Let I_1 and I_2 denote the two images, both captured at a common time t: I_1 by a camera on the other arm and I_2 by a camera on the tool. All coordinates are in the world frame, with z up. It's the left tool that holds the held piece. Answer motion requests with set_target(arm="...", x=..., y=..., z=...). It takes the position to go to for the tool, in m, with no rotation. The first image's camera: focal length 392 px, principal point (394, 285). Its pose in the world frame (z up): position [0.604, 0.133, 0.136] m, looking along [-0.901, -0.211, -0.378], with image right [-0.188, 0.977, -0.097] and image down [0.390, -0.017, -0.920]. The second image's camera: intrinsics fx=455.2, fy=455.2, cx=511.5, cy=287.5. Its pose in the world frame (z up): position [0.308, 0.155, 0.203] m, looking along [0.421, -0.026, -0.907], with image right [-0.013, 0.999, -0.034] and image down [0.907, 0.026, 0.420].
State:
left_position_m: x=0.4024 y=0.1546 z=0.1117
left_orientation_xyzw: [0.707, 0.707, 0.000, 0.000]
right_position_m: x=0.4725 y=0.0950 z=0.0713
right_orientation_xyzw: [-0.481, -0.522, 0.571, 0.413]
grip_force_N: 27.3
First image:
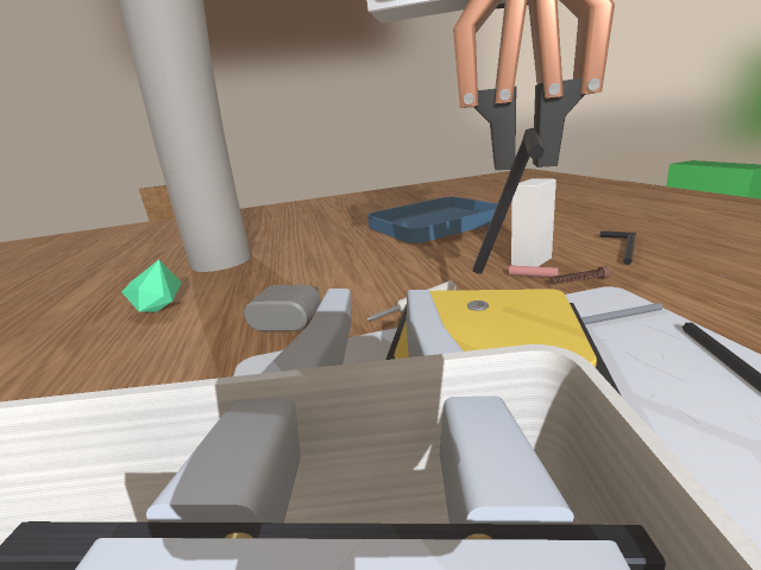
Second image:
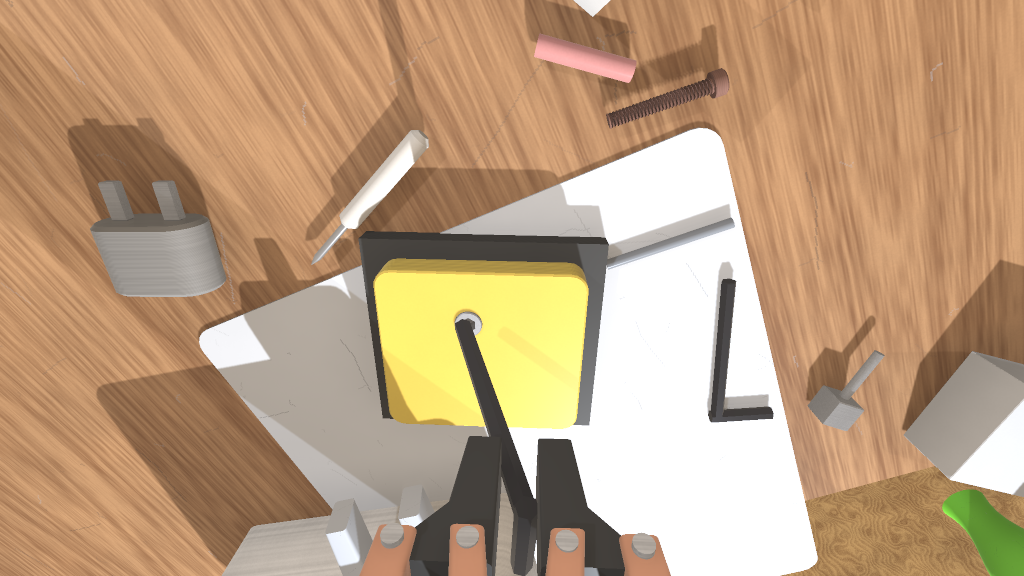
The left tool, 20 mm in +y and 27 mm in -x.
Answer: set_target(arm="left", x=0.3754, y=0.1746, z=0.1117)
